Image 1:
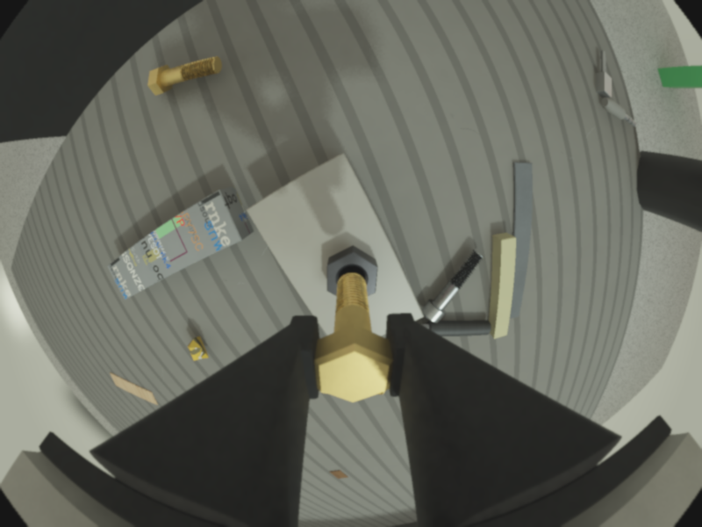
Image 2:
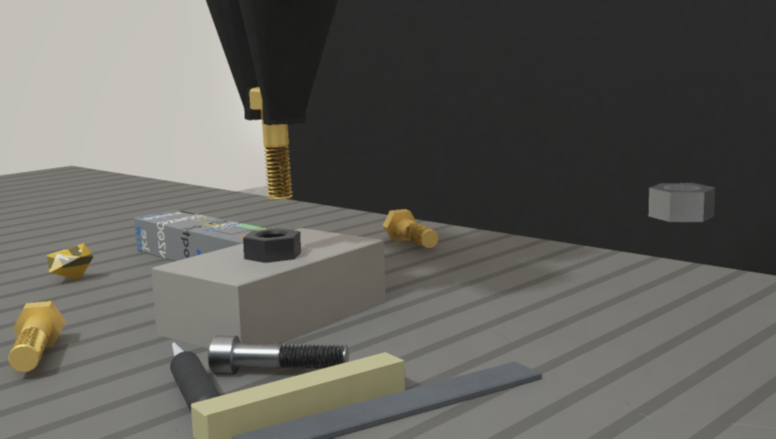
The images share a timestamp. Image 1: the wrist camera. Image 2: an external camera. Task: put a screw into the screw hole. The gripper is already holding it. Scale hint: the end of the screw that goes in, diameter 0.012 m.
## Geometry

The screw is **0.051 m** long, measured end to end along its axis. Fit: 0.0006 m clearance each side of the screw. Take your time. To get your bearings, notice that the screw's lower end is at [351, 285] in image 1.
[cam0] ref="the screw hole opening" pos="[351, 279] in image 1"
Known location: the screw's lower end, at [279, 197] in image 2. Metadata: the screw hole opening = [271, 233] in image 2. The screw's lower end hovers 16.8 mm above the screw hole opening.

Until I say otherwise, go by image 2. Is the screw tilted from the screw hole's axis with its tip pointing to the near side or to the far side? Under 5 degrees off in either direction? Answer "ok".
ok
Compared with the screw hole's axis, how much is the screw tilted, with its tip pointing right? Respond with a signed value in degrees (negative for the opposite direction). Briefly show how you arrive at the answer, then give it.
Tip at [279, 197]
30 mm back along its center line: [275, 133]
If it were straight, that would be at [276, 133]
The difference has a component of 1.5 px left
At about 2.19 px/mm, that's 1.5 / 2.19 = 0.7 mm
Its tail end leans asin(0.7 / 30) = 1° that way, so its tip points right
Answer: 1
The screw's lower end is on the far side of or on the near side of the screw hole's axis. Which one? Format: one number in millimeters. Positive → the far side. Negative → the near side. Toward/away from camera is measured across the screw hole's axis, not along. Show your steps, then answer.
Image 2: tip at [279, 197], screw hole at [271, 233]
Image 1: tip at [351, 285], screw hole at [351, 279]
Let g be the gap along the axis, d the offset away from image 2's camera, and s the offset to the right in image 2
s ≈ 4.6 mm
In image 2 it looks 16.8 mm out along the axis: 0.98 g + 0.21 d = 16.8
In image 1 it looks -0.1 mm across the axis (right is positive): -0.94 d + 0.34 s = -0.1
Solving: g = 16.8 mm, d = 1.8 mm
Answer: 1.8
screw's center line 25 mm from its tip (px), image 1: [352, 320]
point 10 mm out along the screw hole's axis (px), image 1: [352, 288]
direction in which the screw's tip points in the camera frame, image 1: [-0.01, -0.38, 0.93]
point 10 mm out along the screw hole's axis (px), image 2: [270, 212]
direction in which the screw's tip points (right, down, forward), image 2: [0.05, 0.98, 0.20]
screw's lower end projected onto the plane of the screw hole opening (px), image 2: [281, 232]
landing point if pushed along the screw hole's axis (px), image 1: [351, 269]
